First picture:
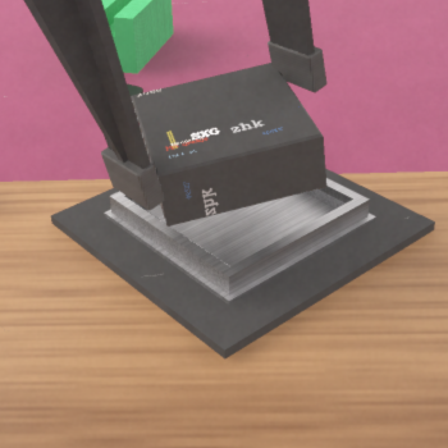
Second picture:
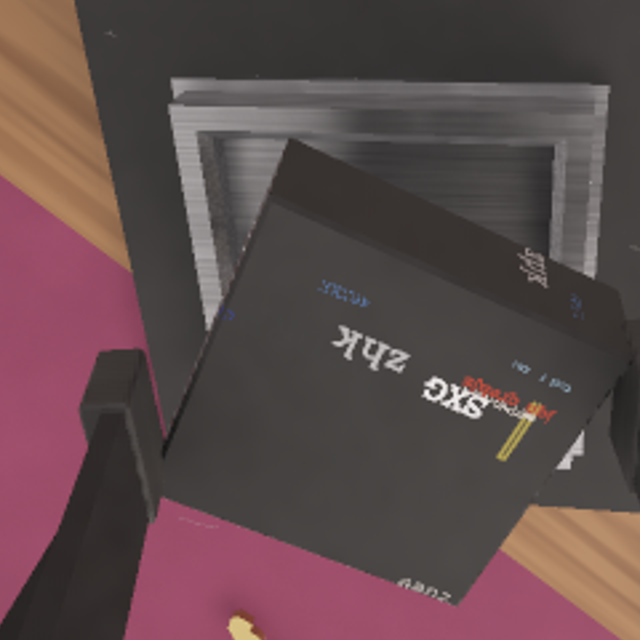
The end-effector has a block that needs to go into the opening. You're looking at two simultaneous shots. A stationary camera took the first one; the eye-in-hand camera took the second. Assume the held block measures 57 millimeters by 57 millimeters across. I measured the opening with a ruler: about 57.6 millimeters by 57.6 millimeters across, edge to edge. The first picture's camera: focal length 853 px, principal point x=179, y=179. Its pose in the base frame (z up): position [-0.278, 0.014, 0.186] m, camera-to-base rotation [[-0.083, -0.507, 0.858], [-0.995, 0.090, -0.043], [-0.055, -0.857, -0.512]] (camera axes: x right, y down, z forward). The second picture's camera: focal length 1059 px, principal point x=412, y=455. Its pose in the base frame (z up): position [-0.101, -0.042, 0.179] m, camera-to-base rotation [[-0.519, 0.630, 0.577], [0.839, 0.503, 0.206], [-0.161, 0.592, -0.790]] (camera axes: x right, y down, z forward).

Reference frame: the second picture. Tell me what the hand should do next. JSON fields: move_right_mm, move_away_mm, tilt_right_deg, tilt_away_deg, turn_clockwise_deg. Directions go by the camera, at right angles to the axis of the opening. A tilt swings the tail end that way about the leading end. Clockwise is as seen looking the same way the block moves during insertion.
{"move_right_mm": -2.9, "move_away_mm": -1.2, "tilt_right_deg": -7, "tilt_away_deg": 2, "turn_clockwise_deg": -28}
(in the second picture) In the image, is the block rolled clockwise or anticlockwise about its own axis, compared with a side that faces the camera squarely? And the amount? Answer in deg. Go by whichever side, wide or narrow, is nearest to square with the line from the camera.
clockwise, 19°
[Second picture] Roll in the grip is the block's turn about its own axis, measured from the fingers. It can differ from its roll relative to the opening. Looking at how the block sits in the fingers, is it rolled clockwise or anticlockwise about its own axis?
clockwise
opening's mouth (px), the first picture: x=236, y=197
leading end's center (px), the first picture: x=227, y=164
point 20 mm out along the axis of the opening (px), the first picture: x=235, y=151
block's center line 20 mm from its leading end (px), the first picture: x=220, y=118
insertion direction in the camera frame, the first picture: [0.06, 0.86, 0.51]
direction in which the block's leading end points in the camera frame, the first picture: [0.15, 0.81, 0.57]
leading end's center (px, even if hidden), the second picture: x=384, y=355
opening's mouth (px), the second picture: x=385, y=302
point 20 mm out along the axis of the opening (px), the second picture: x=364, y=360
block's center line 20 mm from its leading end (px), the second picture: x=377, y=422
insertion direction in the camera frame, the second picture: [0.16, -0.59, 0.79]
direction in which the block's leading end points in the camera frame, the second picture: [0.04, -0.60, 0.80]
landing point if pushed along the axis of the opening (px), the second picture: x=398, y=313
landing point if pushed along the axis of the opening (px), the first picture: x=228, y=197
